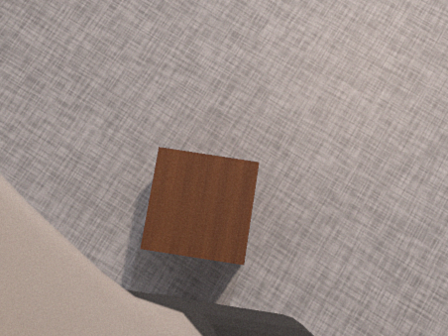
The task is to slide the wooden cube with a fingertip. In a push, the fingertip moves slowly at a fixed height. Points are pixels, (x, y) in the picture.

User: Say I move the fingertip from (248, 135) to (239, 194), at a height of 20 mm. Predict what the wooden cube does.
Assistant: It slides, and turns clockwise by about 10° (seen from above).

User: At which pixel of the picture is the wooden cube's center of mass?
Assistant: (203, 209)
